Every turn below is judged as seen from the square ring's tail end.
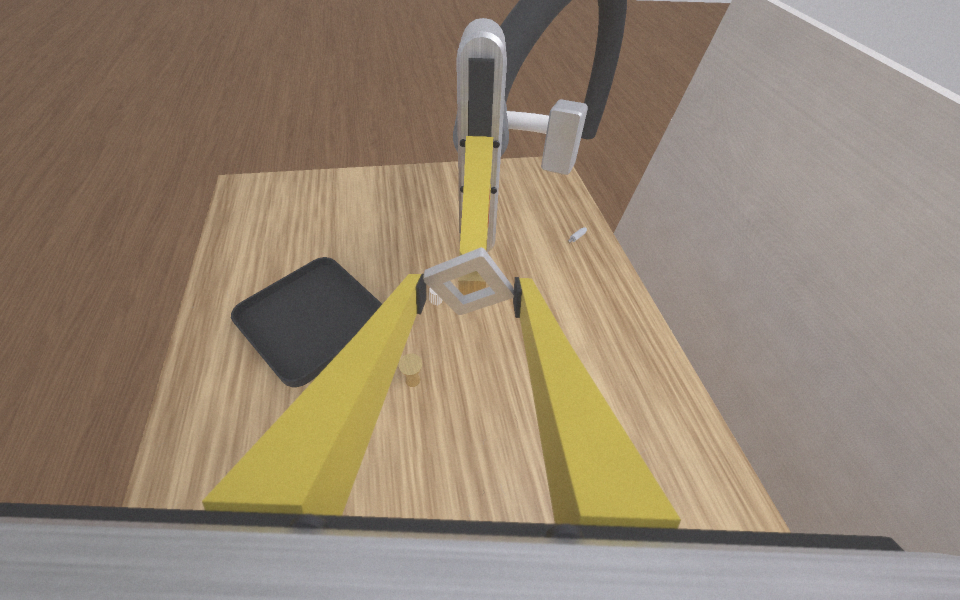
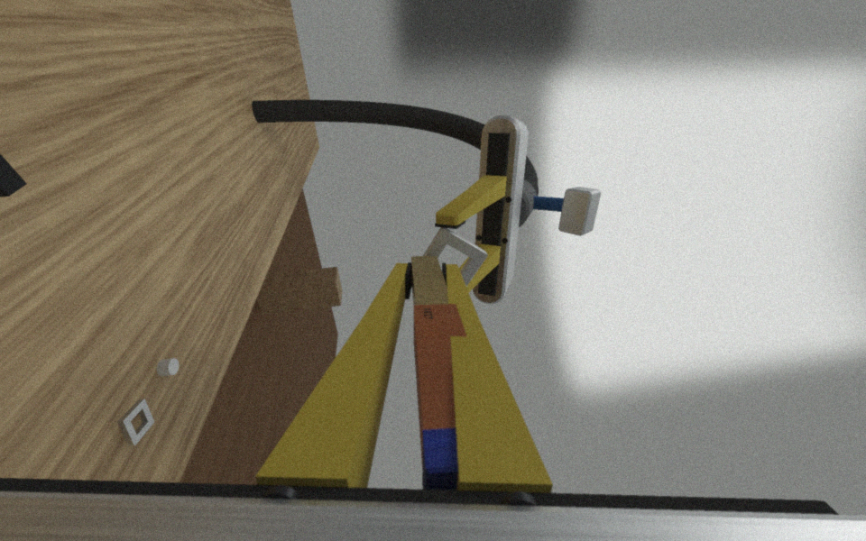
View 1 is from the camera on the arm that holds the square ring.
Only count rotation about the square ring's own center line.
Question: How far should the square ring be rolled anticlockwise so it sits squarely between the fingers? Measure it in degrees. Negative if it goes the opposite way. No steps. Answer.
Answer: -31.0

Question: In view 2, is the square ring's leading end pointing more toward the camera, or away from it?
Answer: Toward
